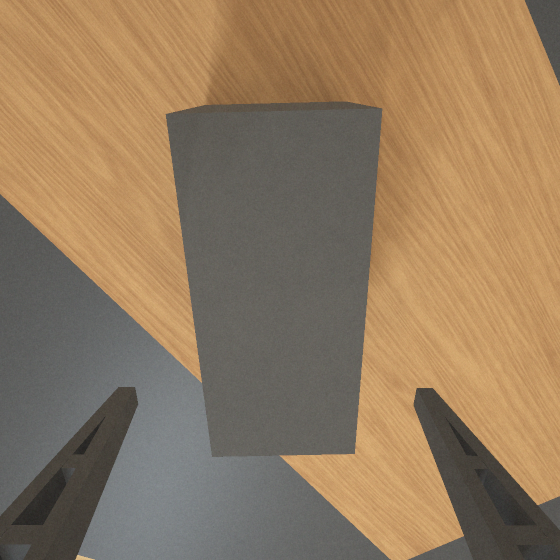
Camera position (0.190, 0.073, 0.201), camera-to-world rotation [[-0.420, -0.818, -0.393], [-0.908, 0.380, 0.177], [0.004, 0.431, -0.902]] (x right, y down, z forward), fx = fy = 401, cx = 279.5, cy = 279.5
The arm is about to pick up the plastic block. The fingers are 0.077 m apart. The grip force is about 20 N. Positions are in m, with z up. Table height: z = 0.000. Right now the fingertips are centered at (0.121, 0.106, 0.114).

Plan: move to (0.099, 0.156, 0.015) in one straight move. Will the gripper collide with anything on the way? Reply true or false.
true

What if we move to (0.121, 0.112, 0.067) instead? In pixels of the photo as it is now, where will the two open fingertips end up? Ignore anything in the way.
(164, 315) and (364, 316)

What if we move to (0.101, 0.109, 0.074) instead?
(192, 364) and (391, 364)
